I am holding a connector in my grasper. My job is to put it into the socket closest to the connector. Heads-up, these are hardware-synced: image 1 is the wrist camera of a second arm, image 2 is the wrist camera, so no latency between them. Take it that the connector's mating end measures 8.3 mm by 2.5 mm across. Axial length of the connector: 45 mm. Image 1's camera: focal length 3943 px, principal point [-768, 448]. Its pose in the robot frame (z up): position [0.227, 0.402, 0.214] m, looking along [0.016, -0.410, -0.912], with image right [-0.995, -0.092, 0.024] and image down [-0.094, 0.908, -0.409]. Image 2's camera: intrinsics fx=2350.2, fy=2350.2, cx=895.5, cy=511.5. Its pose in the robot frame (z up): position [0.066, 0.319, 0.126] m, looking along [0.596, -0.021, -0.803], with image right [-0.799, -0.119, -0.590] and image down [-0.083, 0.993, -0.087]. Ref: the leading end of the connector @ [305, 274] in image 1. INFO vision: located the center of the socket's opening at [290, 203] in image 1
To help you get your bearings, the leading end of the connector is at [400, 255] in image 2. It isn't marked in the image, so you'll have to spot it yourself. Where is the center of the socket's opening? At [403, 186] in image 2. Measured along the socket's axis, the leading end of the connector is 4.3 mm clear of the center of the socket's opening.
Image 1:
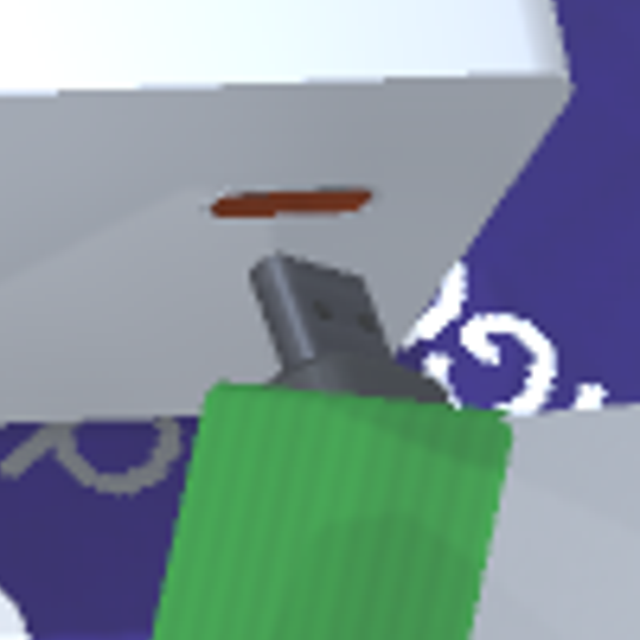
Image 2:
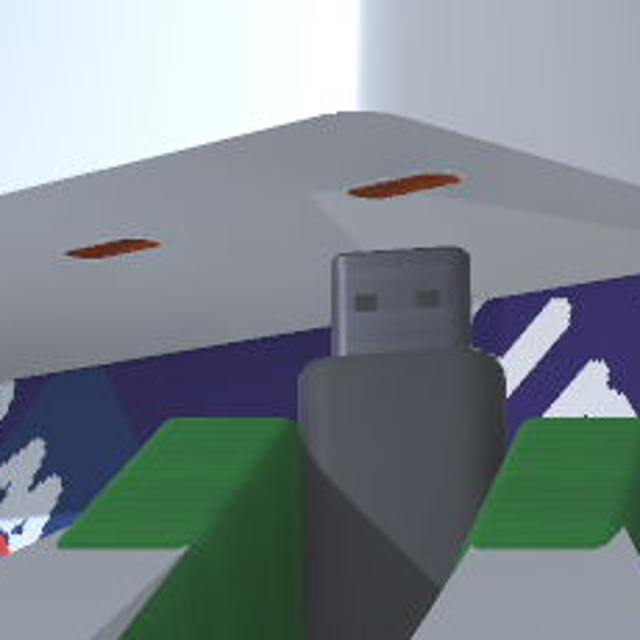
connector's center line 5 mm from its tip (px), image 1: [335, 356]
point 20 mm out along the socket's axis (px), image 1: [356, 553]
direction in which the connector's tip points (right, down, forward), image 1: [-0.19, -0.87, 0.46]
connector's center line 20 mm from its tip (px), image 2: [406, 580]
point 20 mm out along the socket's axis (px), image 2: [396, 516]
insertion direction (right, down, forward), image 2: [0.00, -0.99, 0.11]
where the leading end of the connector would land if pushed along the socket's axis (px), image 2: [401, 185]
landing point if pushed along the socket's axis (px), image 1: [291, 201]

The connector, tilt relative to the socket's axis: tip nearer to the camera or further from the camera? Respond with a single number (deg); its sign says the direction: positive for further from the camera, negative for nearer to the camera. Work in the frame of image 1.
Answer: +1.0

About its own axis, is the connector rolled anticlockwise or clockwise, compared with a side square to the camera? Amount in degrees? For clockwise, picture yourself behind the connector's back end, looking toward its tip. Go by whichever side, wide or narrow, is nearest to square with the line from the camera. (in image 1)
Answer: anticlockwise, 30.2°

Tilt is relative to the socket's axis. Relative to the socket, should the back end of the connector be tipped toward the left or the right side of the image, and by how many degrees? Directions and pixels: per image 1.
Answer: Toward the left side, 8.4 degrees

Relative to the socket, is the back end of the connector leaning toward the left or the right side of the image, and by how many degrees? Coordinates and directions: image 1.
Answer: Toward the right side, 8.4 degrees

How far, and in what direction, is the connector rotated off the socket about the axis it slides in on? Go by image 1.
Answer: 36.2 degrees clockwise

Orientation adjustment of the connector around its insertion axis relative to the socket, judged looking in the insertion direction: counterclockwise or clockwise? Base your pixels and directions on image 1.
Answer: counterclockwise
